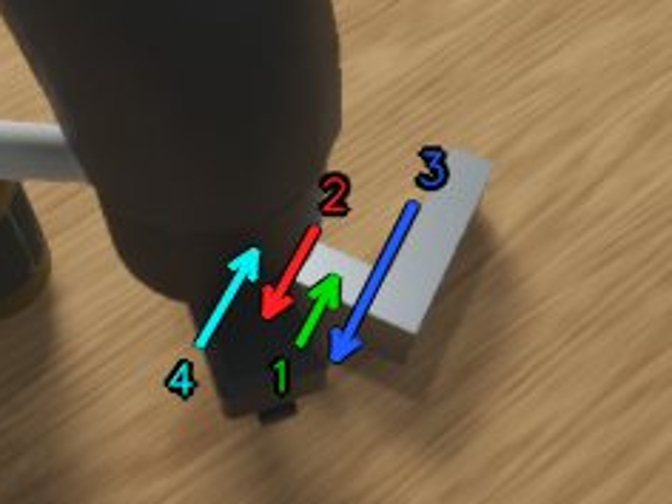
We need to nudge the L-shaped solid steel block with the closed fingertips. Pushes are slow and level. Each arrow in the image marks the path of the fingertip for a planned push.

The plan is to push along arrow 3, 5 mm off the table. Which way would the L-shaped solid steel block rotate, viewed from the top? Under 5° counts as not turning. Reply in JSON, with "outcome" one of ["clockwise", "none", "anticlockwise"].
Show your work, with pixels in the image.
The push goes from (413, 205) to (336, 357).
In the image, it goes mostly down.
The center of mass is at (380, 266). Projected to the push's height, it's at (377, 278).
The push's line passes through the center of mass.
Pushing down, through the center of mass, slides it with almost no turn.
Answer: {"outcome": "none"}
